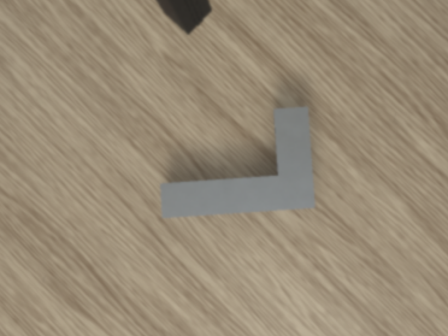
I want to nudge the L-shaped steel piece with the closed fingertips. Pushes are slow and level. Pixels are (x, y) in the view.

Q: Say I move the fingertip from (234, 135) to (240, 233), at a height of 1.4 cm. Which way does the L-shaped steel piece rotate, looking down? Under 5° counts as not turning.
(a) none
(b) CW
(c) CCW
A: c
